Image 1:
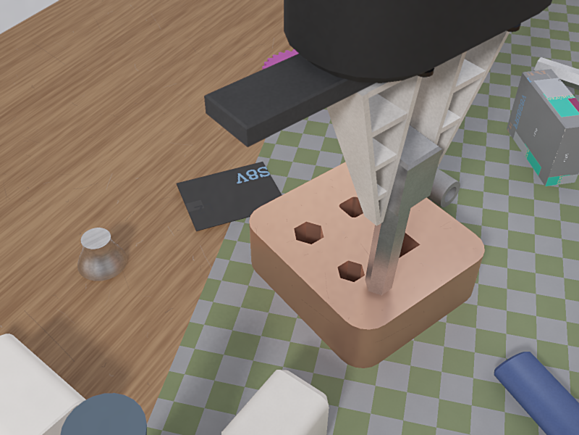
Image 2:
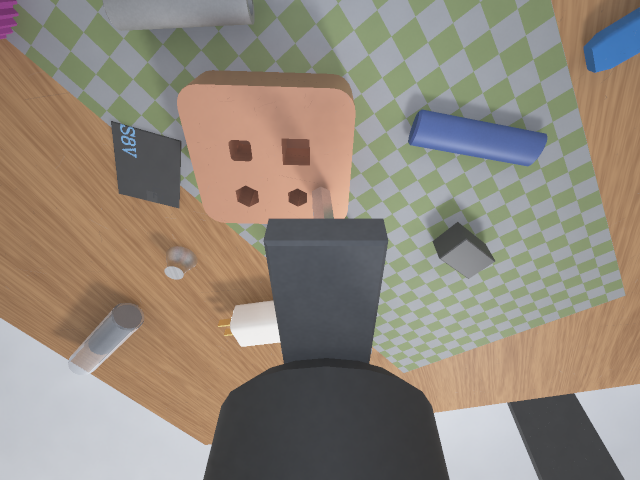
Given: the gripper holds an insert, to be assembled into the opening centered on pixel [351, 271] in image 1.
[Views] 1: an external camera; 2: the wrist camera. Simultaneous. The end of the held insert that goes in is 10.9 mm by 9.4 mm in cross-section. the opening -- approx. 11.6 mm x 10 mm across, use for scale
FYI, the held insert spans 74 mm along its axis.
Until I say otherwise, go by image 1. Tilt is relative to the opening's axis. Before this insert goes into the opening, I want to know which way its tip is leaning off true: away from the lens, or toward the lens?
Away from the lens

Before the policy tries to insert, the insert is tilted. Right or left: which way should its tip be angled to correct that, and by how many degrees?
Right, 2 degrees

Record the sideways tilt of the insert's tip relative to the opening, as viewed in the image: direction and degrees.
Left, 2°

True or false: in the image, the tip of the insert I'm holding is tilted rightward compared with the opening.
False

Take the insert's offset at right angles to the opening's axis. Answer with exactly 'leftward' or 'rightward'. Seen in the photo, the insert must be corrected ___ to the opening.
leftward

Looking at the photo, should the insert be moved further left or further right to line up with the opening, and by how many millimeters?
Further left, 11.2 mm

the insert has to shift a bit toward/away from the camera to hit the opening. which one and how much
away, 6.2 mm
